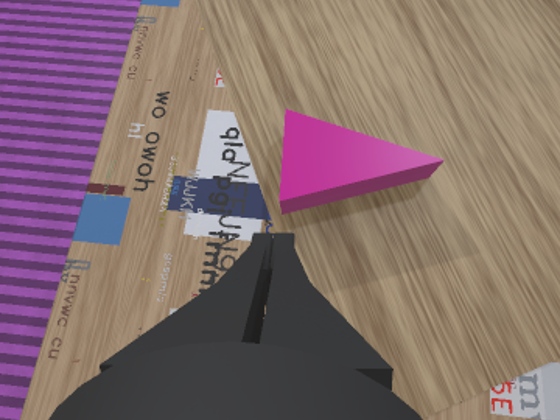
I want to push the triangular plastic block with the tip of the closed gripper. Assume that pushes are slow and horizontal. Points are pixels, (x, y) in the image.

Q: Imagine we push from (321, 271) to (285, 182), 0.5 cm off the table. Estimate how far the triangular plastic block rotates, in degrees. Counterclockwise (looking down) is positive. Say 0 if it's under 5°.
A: -27

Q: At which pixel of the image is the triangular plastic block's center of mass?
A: (334, 164)

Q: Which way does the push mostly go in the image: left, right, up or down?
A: up
